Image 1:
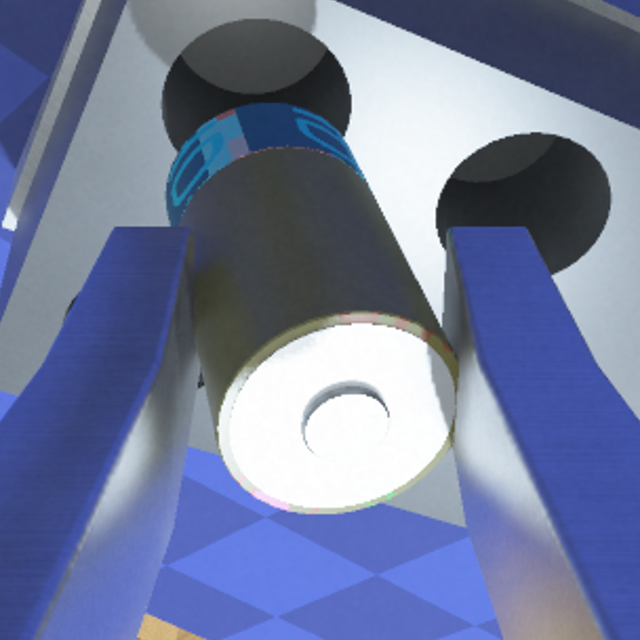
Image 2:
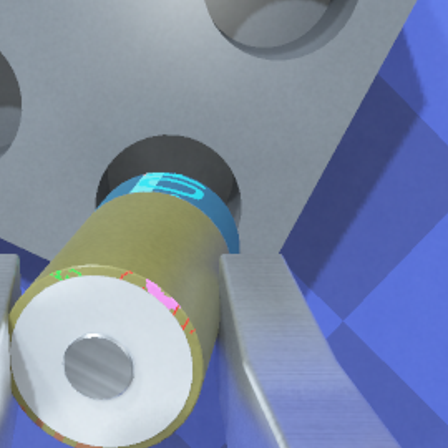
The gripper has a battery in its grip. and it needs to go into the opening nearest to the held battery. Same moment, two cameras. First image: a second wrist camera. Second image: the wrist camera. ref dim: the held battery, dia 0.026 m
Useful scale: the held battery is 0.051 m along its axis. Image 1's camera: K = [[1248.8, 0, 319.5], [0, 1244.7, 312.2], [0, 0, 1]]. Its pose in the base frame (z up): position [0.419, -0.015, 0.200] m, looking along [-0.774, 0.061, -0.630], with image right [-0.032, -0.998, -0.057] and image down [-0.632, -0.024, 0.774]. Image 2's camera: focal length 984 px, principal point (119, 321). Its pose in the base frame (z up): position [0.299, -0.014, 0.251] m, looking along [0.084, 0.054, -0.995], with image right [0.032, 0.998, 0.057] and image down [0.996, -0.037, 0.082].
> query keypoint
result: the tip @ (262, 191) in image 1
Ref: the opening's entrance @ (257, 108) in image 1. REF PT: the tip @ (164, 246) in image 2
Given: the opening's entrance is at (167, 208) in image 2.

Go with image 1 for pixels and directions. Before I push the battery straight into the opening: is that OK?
No. Swing the battery's rear end 8° left and 2° away from the camera, pivoting on its tip. Then guide it straight in.
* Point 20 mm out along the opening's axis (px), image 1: (260, 174)
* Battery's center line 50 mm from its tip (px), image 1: (344, 420)
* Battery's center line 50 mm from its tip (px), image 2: (99, 364)
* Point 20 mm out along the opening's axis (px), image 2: (165, 233)
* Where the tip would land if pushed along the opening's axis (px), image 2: (166, 212)
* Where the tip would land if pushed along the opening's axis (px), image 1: (258, 103)
